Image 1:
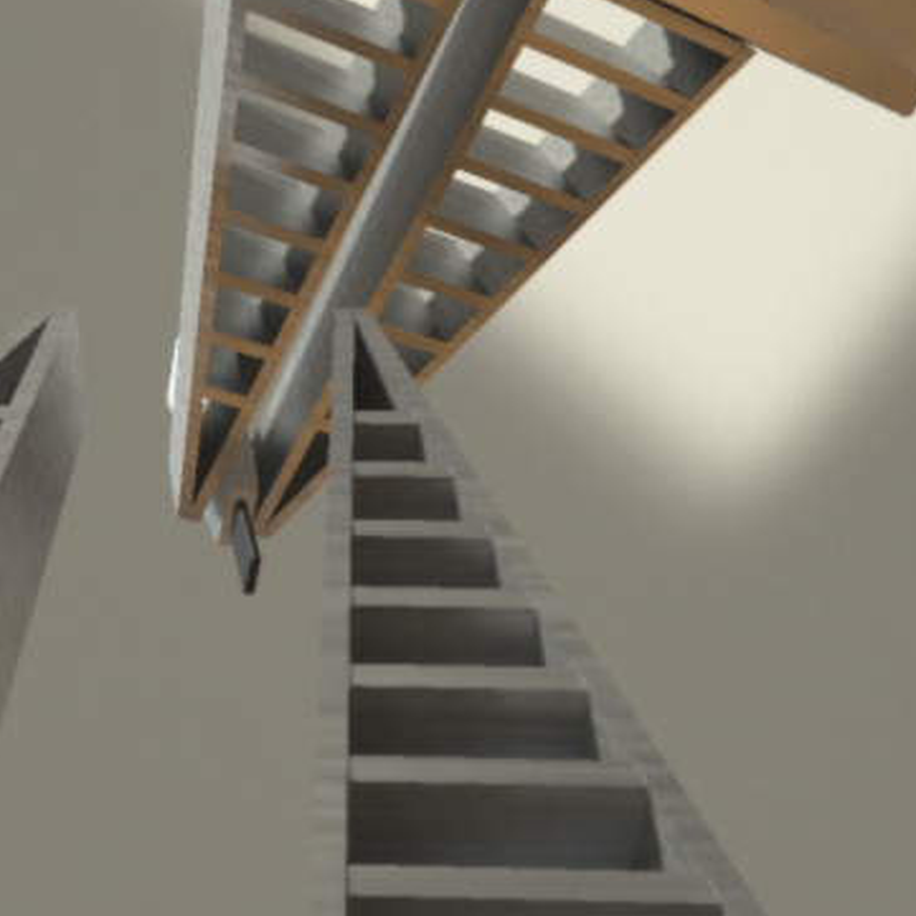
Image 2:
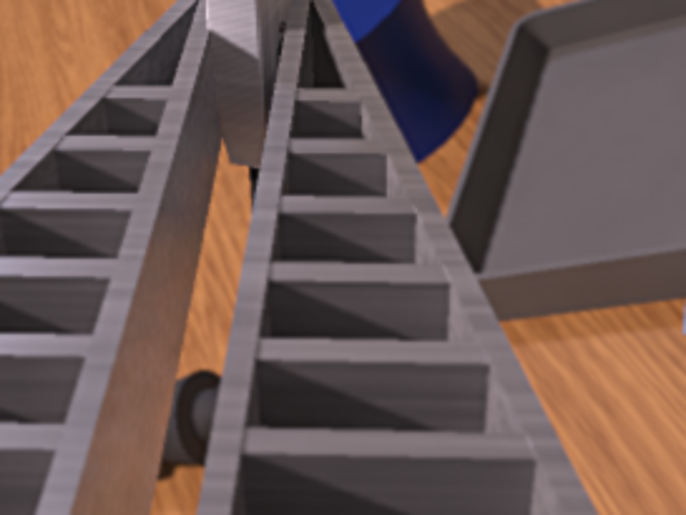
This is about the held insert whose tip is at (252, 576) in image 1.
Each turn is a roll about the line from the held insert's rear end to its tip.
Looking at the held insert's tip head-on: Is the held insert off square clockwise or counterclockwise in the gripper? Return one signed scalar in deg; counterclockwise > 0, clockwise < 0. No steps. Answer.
+13

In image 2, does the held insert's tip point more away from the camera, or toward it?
Away
